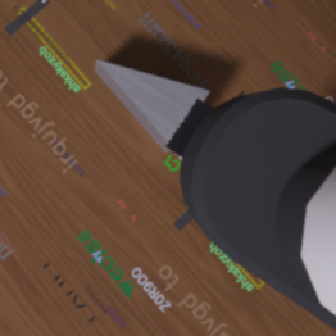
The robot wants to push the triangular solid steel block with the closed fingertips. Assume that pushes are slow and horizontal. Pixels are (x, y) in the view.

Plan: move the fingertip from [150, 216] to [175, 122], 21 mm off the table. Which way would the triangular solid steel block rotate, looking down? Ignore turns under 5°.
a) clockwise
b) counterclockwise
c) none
b
